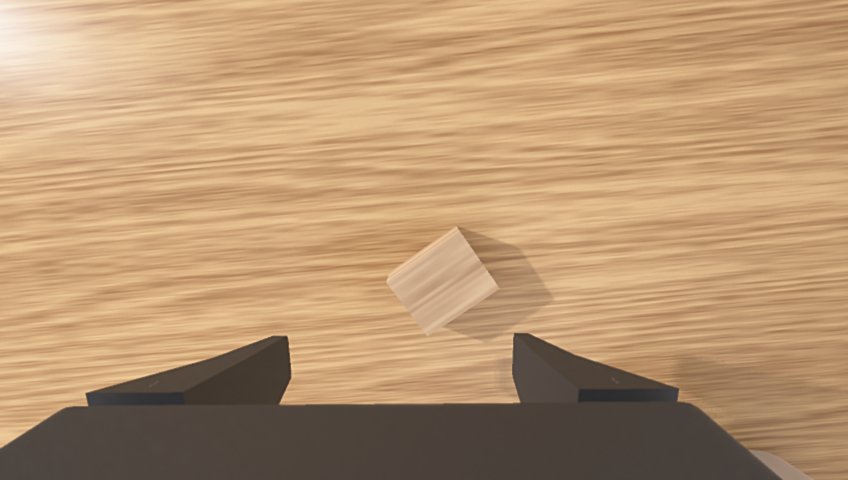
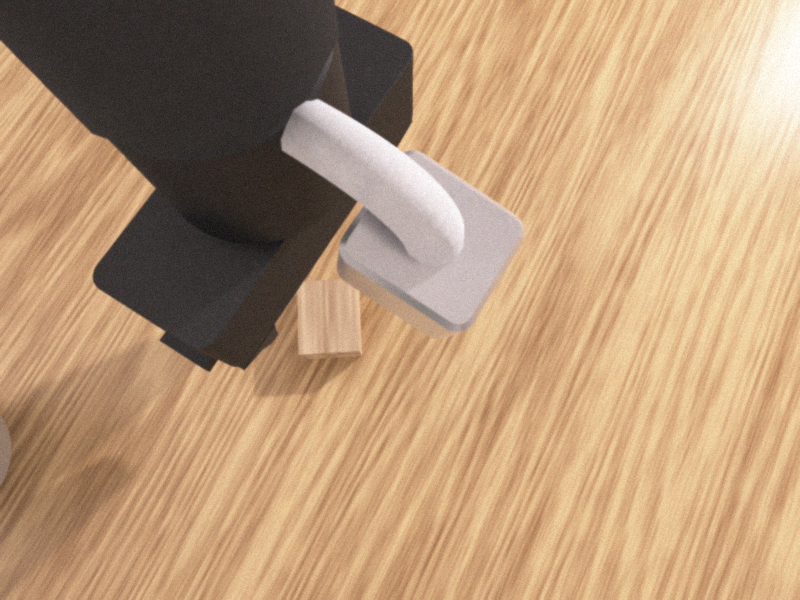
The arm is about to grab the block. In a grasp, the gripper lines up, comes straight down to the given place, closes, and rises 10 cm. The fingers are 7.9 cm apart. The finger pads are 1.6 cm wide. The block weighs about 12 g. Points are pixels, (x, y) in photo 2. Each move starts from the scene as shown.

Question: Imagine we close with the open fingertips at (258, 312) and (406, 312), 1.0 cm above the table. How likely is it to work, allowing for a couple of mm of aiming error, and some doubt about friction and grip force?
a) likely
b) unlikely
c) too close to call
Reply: a

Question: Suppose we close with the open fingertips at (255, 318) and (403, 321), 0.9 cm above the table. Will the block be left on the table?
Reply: No.

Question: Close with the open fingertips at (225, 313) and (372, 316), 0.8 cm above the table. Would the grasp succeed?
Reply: Yes.
